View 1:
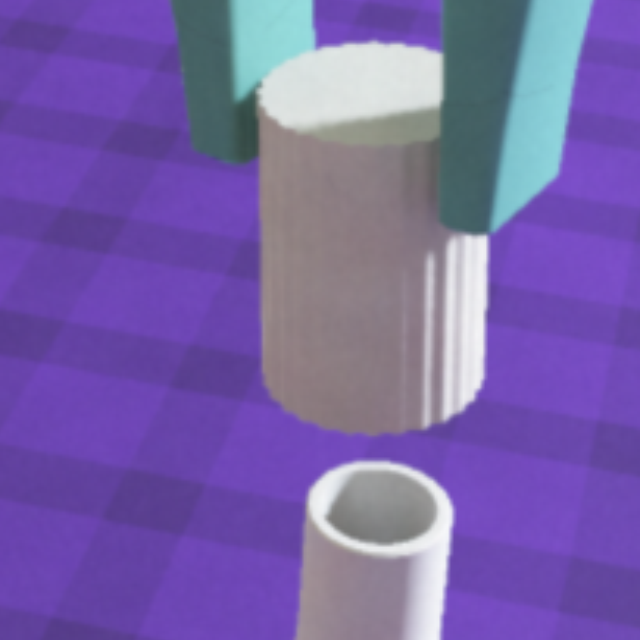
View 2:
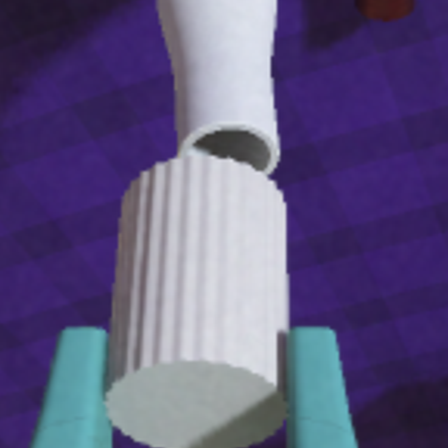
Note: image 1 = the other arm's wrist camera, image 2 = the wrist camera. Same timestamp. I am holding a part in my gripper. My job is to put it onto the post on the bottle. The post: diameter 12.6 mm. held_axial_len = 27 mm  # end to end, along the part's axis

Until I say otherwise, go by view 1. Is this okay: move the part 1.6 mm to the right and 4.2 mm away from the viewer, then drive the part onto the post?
No. That move goes the wrong way. Swing the part's tail end 3.6 deg to the right and 2.1 deg toward the viewer, pivoting on its leading end. Move the part 1.6 mm to the right and 4.2 mm toward the viewer. Then slide it straight on.
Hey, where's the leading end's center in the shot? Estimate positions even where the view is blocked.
(372, 371)
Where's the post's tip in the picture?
(379, 505)
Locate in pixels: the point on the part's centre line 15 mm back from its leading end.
(373, 217)
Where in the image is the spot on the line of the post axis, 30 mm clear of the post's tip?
(405, 207)
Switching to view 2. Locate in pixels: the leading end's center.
(203, 211)
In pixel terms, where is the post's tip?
(228, 158)
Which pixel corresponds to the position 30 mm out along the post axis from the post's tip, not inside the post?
(244, 362)
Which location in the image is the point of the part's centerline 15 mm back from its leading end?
(199, 317)
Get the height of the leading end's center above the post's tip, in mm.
10.9
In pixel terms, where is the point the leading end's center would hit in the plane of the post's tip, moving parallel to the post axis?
(200, 142)
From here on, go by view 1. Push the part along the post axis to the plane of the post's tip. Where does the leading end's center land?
(363, 473)
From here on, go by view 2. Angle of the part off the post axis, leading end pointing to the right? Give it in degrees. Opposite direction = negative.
+4.2
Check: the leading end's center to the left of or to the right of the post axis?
left
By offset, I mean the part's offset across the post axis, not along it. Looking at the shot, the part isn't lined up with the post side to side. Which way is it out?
Left
